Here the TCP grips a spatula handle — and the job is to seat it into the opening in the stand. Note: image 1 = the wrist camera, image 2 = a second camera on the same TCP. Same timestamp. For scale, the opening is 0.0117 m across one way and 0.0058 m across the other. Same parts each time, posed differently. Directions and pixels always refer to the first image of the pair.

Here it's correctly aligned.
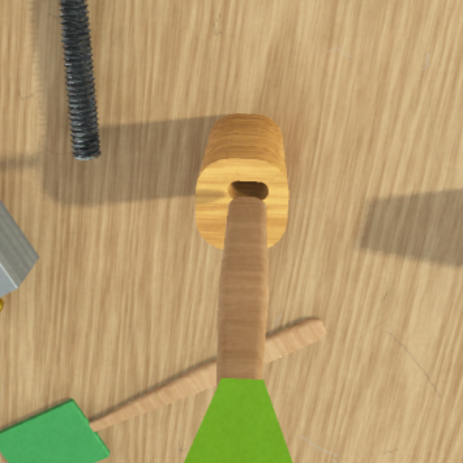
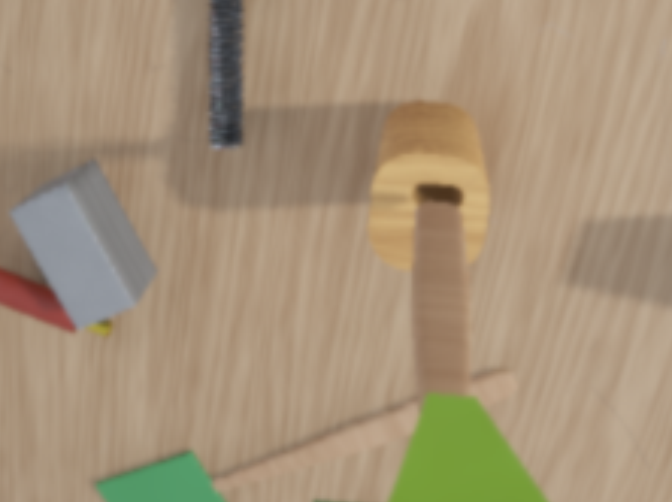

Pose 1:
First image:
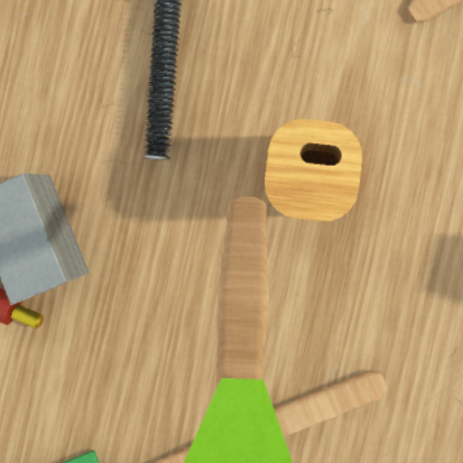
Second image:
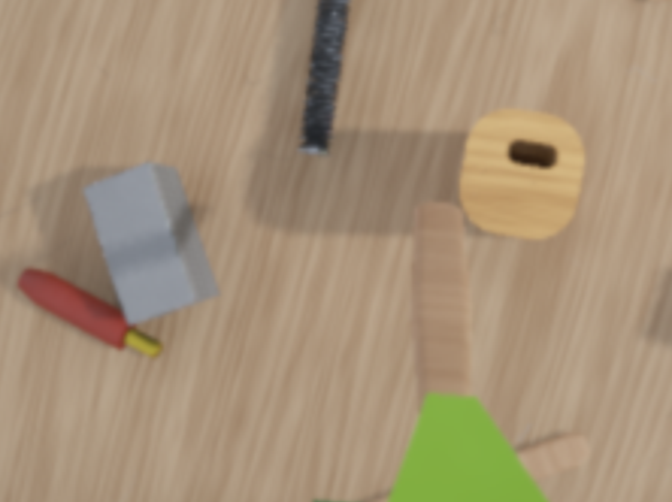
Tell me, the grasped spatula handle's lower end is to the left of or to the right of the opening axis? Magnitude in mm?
Left, 20.0 mm

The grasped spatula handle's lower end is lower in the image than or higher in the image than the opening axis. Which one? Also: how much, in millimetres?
Lower, 13.1 mm

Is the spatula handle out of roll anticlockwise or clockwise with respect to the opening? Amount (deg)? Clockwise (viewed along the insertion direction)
Anticlockwise, 3.5°

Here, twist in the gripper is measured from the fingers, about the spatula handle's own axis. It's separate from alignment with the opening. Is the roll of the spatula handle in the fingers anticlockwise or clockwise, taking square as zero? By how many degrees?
0.0°

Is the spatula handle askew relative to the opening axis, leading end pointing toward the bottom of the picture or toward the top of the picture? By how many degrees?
Up, 20.5°

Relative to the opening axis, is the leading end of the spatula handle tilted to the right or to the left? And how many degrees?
Left, 3.8°

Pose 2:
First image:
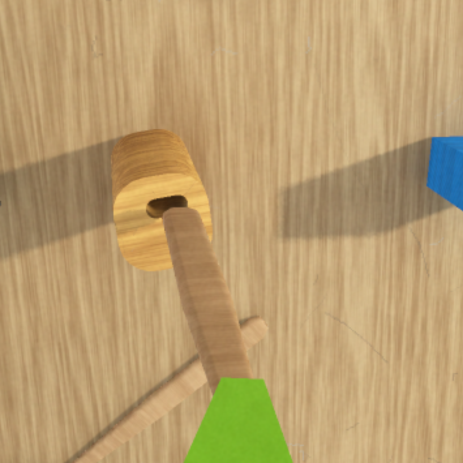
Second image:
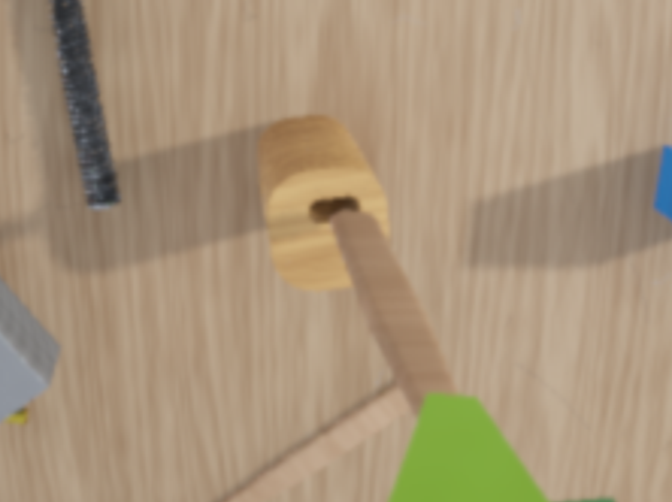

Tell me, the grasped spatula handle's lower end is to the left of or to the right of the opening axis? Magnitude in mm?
Right, 2.8 mm

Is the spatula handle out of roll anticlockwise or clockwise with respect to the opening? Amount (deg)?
Clockwise, 8.8°

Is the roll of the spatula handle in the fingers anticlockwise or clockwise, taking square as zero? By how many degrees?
Clockwise, 0.2°

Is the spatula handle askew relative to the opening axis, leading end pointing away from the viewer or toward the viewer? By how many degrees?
0.0°

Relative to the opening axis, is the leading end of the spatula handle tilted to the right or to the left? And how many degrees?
0.0°
